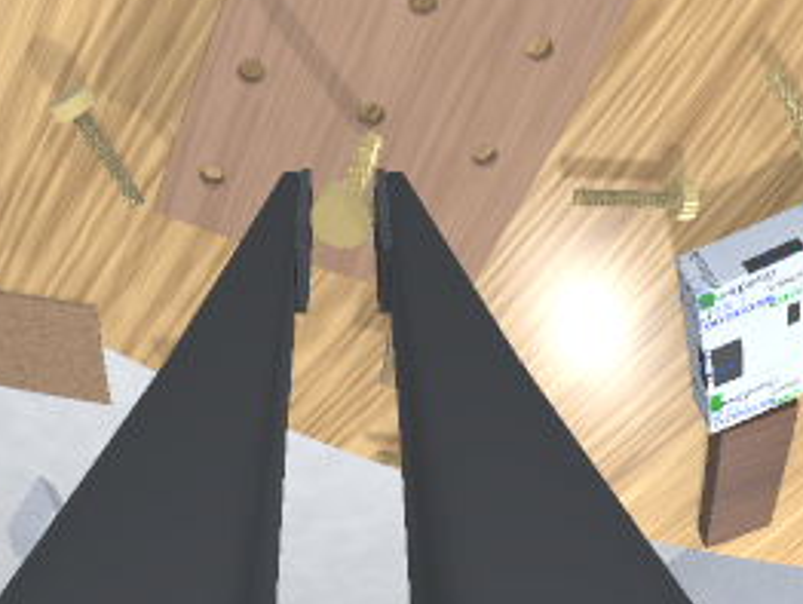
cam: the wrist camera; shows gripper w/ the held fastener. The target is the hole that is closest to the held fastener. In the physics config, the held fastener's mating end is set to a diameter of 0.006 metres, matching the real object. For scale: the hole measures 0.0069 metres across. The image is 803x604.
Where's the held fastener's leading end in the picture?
[371, 142]

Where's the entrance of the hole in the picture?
[370, 116]

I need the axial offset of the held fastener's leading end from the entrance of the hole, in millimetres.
3.0

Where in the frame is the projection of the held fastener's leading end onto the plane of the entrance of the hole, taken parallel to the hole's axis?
[371, 137]

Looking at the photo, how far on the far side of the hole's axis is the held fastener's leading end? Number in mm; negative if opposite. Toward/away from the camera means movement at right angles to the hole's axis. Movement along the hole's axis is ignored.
6.3

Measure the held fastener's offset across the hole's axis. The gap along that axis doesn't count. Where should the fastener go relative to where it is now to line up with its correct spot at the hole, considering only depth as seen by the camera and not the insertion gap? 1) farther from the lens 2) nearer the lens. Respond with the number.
2

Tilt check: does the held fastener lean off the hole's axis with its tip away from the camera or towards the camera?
Away

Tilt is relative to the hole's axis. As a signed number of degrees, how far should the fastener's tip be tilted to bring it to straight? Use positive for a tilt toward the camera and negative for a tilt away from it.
+5°
